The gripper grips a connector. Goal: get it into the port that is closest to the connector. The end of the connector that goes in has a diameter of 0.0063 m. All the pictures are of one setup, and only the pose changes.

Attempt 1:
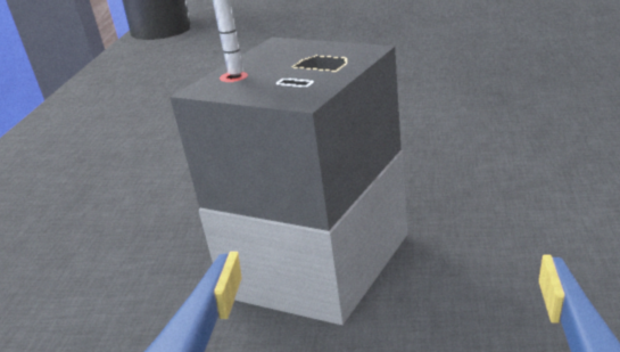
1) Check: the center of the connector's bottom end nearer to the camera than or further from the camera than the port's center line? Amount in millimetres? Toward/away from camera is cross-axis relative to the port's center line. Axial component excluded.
further, 0.7 mm

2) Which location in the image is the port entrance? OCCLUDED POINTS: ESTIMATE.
[233, 76]

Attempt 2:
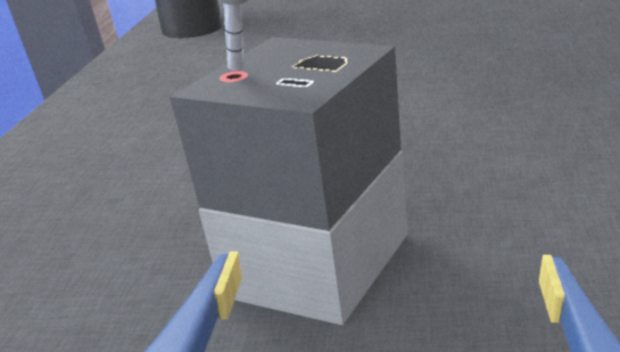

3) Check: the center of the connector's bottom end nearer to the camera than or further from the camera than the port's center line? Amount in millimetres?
0.0 mm

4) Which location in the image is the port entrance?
[233, 76]

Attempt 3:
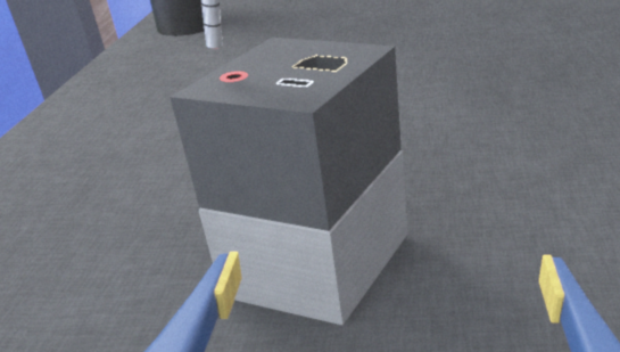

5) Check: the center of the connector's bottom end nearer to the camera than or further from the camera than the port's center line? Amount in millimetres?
further, 2.4 mm

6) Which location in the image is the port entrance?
[233, 76]

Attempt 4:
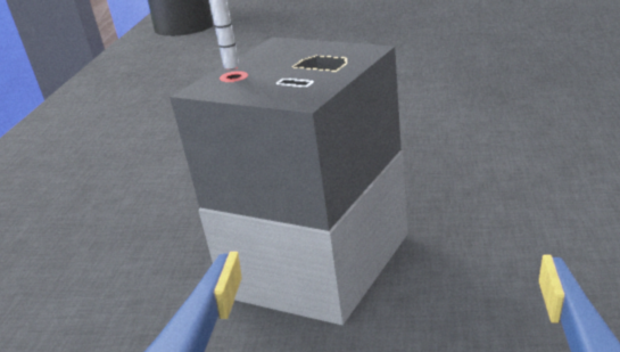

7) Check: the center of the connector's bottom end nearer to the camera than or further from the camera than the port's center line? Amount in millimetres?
0.0 mm

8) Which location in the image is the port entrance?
[233, 76]

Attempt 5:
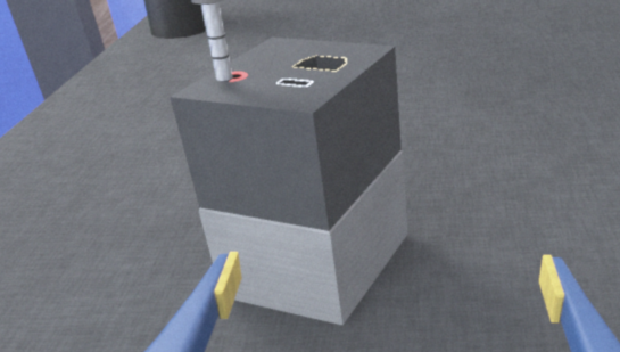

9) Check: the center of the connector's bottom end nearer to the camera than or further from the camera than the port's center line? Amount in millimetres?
nearer, 7.7 mm

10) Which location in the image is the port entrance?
[233, 76]

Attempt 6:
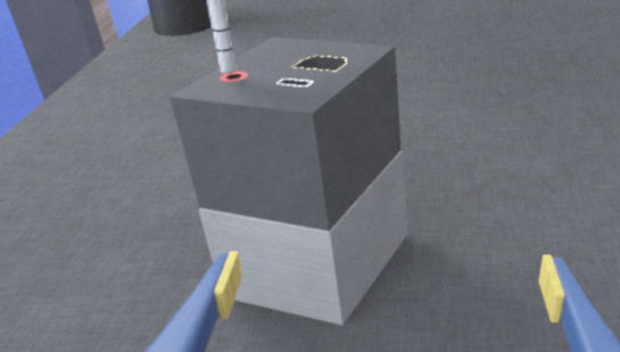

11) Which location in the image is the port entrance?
[233, 76]
